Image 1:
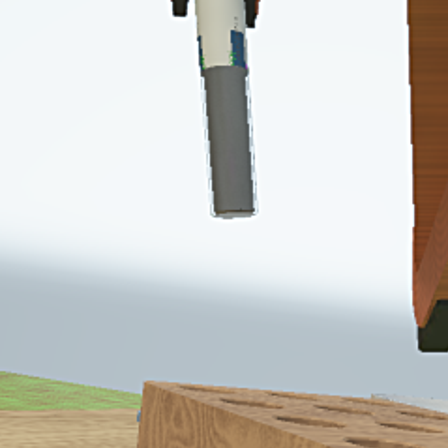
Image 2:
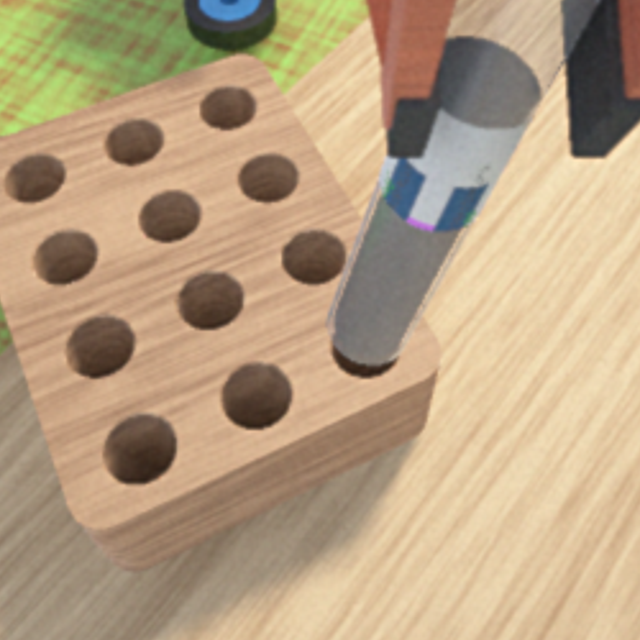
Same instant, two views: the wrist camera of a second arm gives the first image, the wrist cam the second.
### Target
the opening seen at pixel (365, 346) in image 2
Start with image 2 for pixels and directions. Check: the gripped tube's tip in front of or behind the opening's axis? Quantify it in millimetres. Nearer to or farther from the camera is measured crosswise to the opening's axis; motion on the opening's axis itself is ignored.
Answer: 30.8 mm in front
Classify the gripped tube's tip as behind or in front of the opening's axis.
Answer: in front
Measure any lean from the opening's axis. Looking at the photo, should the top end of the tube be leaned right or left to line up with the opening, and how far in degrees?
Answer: Left, 11°
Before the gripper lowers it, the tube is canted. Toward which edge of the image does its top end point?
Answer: Right
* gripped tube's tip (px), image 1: x=234, y=215
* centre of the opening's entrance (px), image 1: x=207, y=389
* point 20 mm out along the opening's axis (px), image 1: x=213, y=337
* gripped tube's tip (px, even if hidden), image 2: x=367, y=328
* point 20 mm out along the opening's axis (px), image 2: x=367, y=316
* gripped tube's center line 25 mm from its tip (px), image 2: x=392, y=273
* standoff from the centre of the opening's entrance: 70.1 mm
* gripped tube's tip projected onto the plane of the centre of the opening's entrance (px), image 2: x=360, y=437
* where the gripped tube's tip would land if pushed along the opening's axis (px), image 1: x=215, y=384
